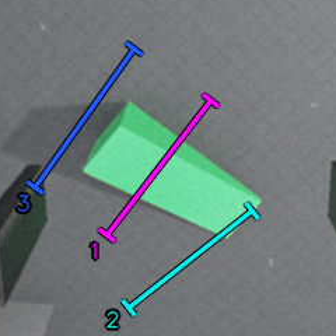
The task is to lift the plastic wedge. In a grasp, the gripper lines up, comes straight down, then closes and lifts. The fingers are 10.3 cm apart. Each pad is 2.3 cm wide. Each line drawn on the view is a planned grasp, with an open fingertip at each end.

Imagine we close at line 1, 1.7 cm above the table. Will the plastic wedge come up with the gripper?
Yes
